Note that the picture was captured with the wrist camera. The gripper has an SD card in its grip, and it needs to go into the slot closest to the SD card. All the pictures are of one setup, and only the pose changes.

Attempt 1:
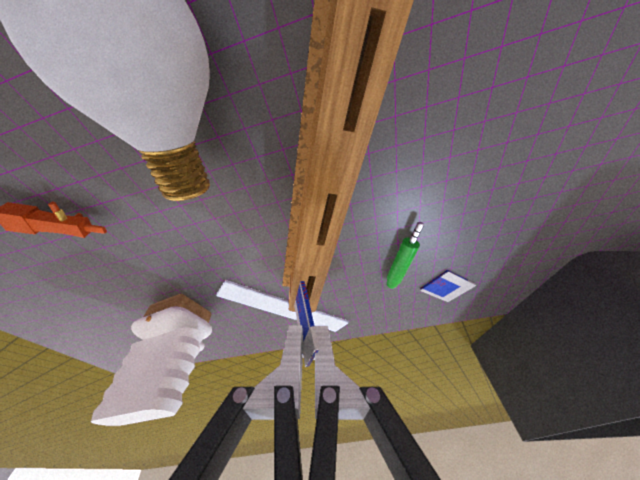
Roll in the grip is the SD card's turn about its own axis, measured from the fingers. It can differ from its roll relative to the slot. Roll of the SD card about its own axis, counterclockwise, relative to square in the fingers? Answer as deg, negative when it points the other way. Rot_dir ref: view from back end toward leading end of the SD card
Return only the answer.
-11.3
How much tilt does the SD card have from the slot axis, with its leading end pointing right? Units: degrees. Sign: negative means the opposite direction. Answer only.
-11.0
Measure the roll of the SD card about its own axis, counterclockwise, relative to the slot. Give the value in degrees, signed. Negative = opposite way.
-0.8
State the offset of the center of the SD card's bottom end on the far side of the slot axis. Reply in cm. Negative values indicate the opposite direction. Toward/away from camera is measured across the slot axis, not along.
-0.2
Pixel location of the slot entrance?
[308, 291]
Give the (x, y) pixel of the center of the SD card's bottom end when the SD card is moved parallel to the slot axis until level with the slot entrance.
[298, 289]
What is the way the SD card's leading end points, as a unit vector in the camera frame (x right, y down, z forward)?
[-0.22, -0.74, 0.64]

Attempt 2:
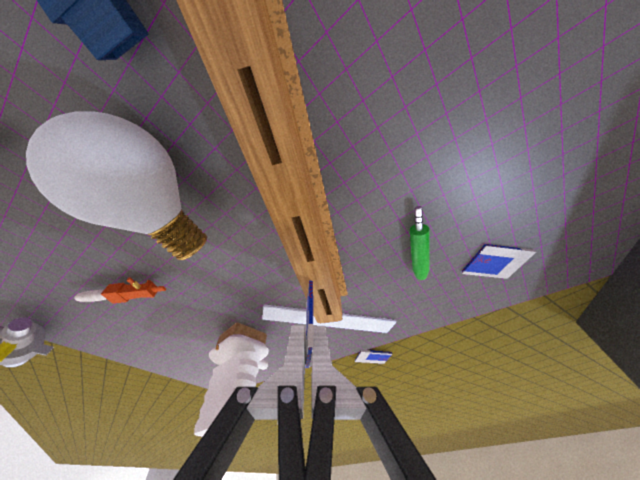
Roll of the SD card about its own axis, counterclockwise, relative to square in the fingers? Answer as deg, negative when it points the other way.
-4.8
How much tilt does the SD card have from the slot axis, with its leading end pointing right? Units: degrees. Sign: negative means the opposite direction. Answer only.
-0.4
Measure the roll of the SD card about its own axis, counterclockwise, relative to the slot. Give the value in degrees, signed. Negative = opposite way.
-17.8
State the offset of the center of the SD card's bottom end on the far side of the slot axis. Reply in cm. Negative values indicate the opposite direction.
-0.9
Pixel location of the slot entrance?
[325, 302]
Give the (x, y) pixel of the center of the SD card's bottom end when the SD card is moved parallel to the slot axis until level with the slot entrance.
[309, 293]
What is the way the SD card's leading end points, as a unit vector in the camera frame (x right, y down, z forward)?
[-0.01, -0.68, 0.73]

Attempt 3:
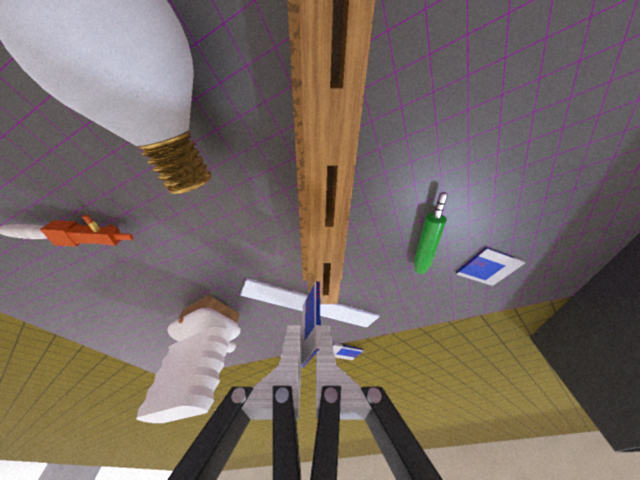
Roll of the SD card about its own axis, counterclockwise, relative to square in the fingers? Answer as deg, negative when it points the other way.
-18.1
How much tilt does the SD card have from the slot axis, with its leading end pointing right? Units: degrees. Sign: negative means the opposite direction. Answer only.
-0.1
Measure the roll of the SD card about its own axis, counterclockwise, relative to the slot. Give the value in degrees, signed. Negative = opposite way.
-18.1
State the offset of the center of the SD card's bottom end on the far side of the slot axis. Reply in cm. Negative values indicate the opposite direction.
+0.9
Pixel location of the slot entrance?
[326, 280]
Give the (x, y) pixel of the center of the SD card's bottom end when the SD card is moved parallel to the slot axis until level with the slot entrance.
[310, 291]
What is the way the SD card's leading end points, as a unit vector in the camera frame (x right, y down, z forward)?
[0.00, -0.69, 0.72]
